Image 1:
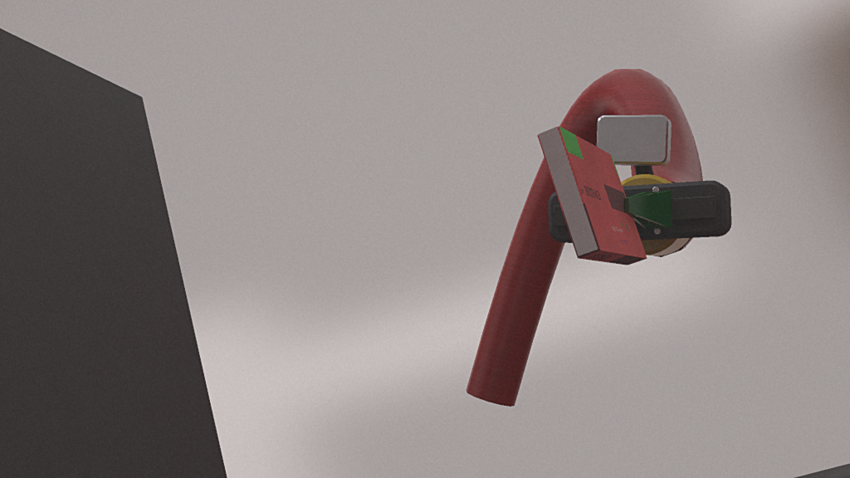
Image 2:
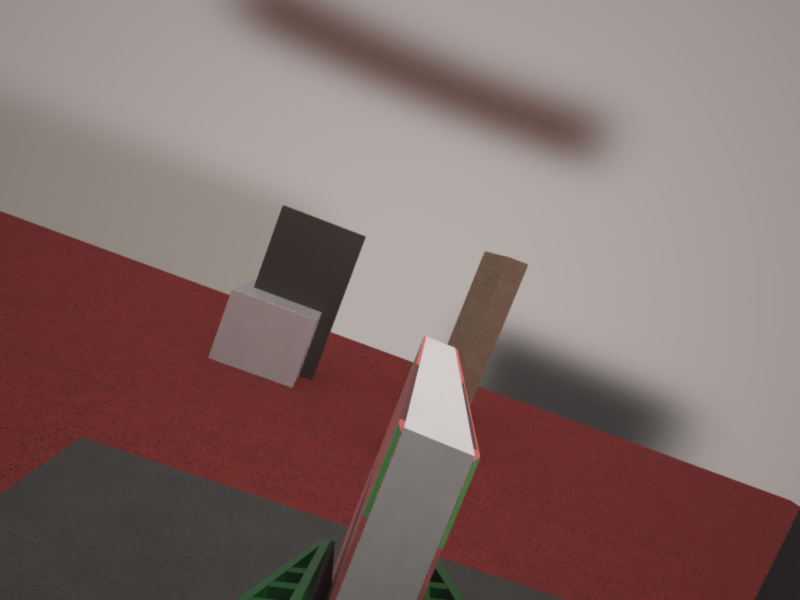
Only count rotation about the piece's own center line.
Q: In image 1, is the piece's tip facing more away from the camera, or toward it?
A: Toward
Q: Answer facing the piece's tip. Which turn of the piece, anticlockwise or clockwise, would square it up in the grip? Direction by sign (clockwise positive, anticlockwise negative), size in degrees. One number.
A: 17
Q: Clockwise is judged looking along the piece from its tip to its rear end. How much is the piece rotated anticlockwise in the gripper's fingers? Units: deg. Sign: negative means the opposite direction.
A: 17
